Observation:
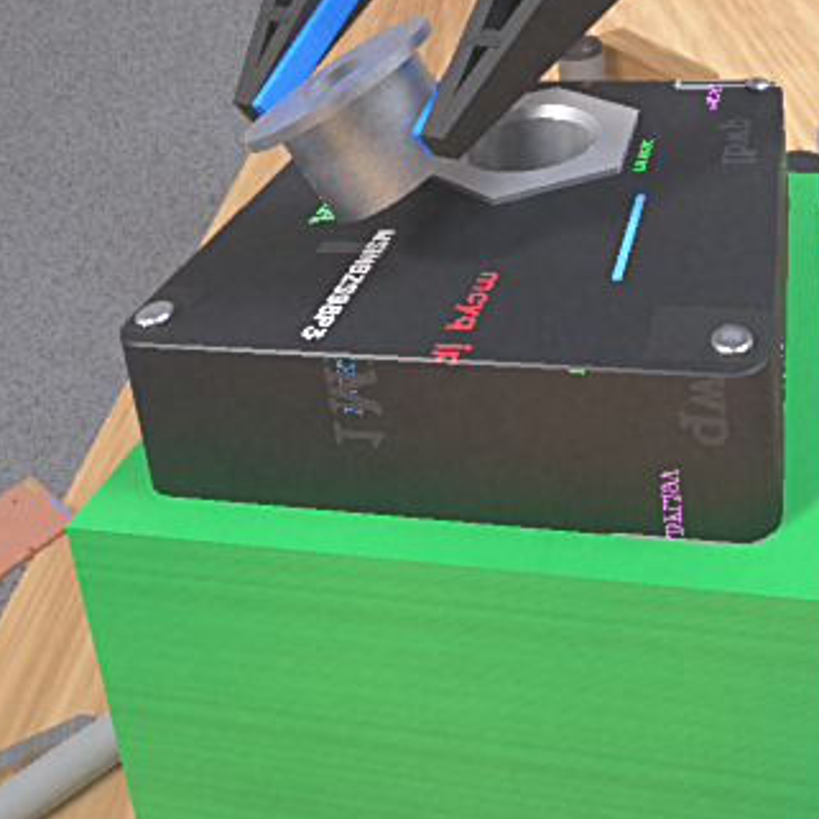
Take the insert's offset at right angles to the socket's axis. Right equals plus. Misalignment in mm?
-23.0 mm
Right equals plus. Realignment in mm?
23.0 mm
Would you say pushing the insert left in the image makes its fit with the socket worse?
Yes
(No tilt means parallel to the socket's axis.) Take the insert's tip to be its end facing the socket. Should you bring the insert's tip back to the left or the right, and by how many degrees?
The left, 25°
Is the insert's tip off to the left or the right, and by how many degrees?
The right, 25°
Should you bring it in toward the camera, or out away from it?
Out away from it
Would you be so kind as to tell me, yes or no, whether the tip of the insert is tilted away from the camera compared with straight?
No
